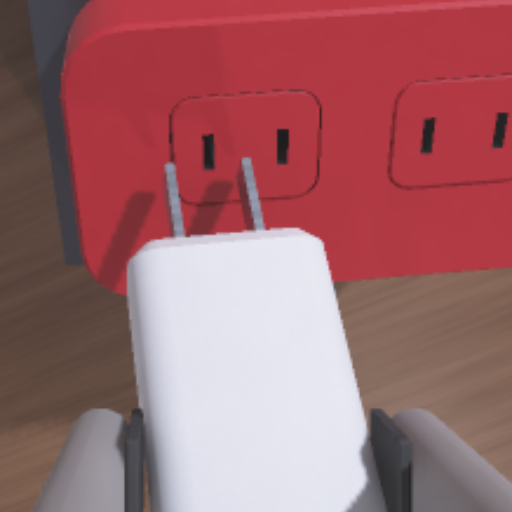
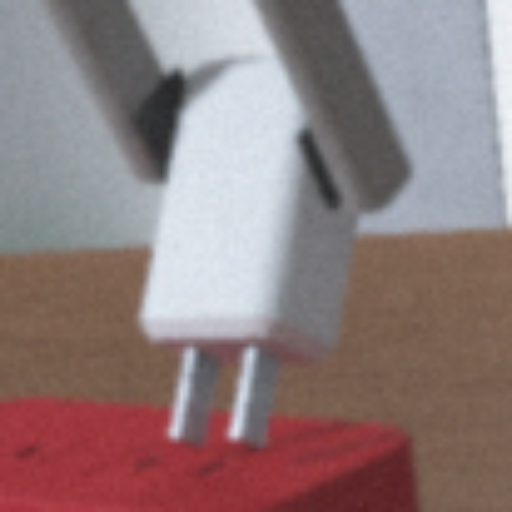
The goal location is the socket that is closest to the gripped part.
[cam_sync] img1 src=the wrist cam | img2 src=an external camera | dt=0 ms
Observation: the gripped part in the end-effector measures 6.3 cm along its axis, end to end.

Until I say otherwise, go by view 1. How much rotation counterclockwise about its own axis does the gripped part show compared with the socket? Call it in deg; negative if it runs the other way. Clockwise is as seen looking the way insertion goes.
-4

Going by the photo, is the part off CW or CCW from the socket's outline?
It's off 4° CW.

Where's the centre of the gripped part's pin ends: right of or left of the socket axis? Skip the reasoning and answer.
left

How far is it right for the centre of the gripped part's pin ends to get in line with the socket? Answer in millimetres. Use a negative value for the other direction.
7.4

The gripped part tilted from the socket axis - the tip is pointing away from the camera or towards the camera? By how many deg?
33° towards

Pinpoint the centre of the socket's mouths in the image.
x=245, y=149

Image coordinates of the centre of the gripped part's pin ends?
x=205, y=168

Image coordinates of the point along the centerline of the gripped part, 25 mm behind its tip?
x=229, y=309

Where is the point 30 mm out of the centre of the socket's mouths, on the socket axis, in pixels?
x=277, y=244

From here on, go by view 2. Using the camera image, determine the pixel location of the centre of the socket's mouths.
x=179, y=465

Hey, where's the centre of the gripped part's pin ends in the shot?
x=216, y=445

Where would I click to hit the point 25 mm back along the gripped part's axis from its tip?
x=245, y=295

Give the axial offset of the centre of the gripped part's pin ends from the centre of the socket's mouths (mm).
3.6

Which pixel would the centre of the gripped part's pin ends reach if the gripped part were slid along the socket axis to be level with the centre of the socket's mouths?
x=220, y=466

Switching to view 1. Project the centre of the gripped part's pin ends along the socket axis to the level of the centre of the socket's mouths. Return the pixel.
x=203, y=159

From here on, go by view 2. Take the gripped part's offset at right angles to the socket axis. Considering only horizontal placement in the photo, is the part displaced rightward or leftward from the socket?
It's displaced rightward.
